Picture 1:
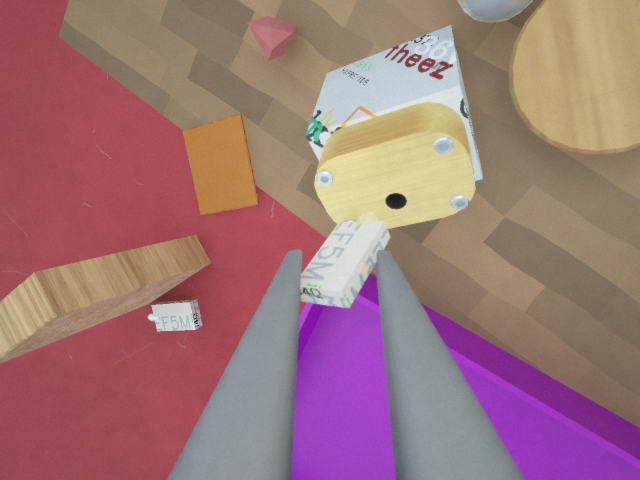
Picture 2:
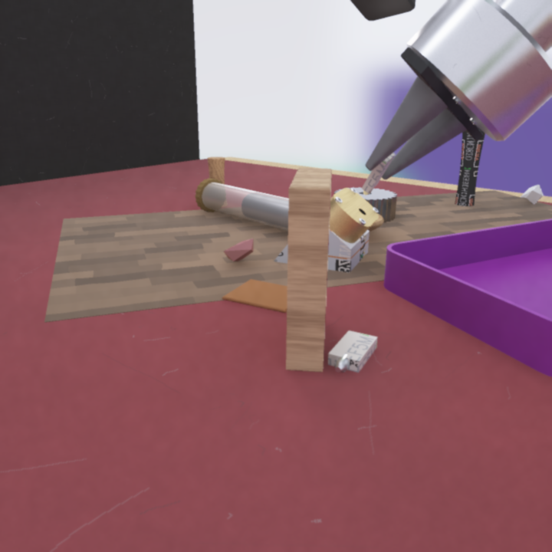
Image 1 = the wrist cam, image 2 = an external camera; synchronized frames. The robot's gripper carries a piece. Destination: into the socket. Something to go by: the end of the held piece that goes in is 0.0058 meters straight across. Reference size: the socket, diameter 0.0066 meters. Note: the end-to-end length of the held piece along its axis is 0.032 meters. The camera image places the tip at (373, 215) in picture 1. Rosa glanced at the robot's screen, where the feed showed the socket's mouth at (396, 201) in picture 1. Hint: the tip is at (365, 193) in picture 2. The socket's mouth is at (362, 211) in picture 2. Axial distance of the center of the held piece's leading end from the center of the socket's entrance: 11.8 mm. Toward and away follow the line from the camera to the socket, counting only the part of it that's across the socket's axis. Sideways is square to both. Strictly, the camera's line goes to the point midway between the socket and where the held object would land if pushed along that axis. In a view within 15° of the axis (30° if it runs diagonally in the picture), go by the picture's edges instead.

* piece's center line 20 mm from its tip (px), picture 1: (342, 262)
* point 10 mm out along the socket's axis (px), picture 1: (394, 223)
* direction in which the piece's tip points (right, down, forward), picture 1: [0.48, -0.64, 0.60]
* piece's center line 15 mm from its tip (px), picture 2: (375, 176)
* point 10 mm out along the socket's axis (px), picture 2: (371, 201)
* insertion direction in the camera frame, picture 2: [-0.56, 0.67, 0.49]
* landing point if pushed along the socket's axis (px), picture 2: (353, 206)
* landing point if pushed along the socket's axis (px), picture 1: (376, 189)
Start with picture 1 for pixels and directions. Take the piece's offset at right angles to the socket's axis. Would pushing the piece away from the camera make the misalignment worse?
No
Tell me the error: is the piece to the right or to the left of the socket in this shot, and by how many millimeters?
To the left, 6 millimeters
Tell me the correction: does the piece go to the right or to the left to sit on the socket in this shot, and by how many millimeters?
To the right, 6 millimeters
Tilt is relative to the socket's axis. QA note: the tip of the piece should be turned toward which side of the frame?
Left
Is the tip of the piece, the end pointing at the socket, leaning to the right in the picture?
Yes
